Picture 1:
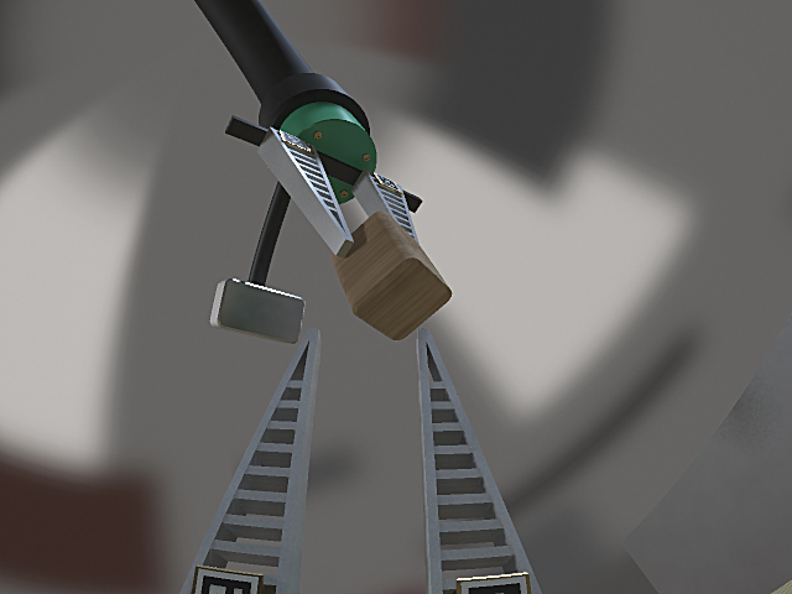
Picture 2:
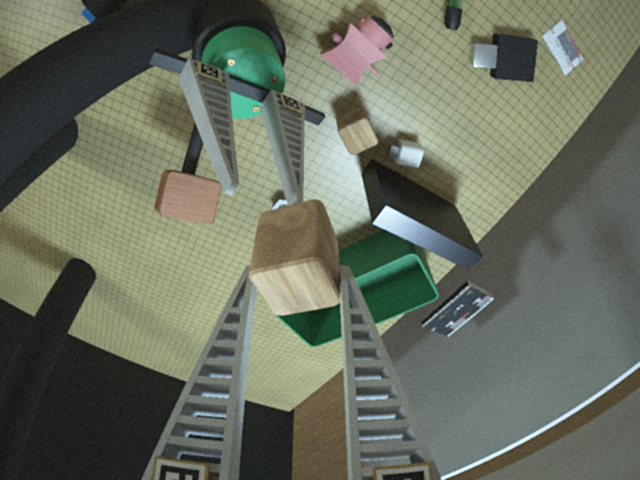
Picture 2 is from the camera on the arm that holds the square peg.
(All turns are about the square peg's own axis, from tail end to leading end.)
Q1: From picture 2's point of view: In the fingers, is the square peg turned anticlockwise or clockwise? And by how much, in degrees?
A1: 18° anticlockwise
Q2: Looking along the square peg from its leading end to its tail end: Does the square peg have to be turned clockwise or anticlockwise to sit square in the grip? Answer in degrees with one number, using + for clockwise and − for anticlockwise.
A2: -18
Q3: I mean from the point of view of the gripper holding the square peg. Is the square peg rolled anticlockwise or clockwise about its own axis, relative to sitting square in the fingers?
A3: Anticlockwise
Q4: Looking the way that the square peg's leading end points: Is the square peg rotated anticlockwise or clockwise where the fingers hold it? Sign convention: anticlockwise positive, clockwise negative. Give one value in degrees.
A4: 18
